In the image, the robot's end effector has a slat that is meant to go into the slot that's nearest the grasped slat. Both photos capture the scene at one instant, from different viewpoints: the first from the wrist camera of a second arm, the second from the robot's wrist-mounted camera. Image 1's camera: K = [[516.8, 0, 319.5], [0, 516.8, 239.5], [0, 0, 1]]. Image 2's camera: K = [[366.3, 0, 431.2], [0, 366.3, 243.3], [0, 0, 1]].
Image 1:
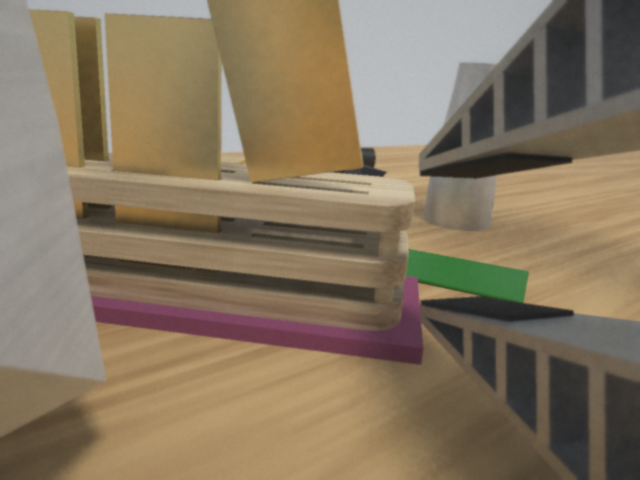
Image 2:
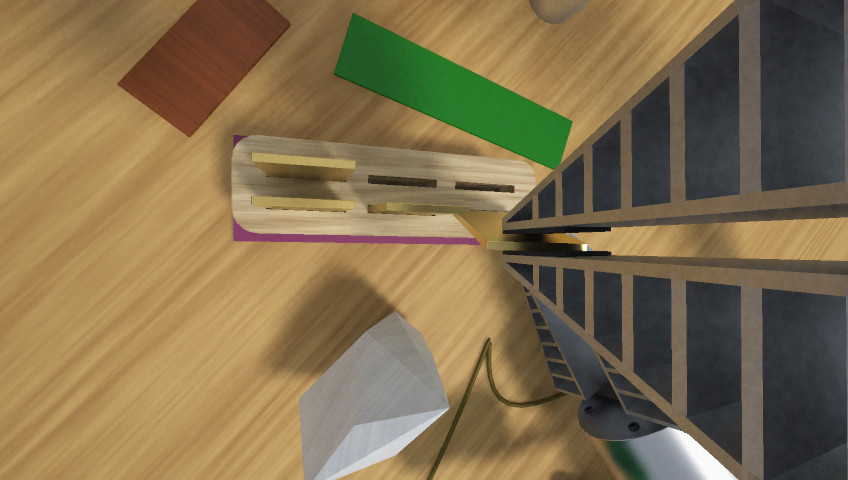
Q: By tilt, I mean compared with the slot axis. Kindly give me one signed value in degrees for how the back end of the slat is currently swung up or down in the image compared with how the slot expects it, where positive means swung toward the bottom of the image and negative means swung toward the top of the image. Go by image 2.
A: +8°
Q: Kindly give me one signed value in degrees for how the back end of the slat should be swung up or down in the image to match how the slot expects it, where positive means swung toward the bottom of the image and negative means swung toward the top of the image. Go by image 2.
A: -8°
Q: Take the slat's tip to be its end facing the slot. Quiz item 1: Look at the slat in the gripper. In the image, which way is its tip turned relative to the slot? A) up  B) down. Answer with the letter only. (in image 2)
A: A
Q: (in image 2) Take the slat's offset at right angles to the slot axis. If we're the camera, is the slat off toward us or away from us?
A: toward us
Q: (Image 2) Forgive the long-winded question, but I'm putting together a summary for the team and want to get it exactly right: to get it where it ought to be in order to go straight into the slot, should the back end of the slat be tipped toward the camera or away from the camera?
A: Away
